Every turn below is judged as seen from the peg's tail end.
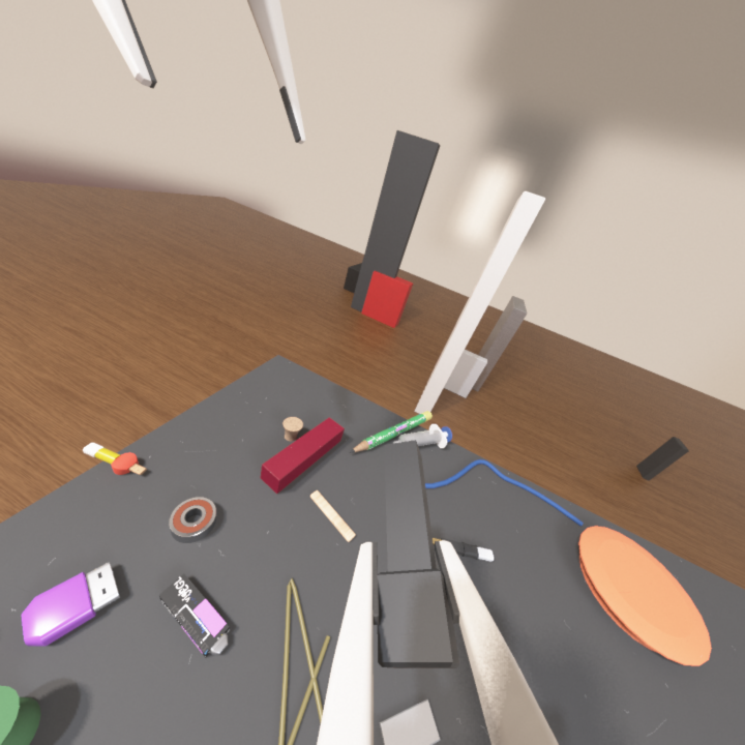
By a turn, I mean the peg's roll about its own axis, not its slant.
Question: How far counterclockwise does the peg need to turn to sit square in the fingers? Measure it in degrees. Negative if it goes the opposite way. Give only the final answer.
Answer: -15.7
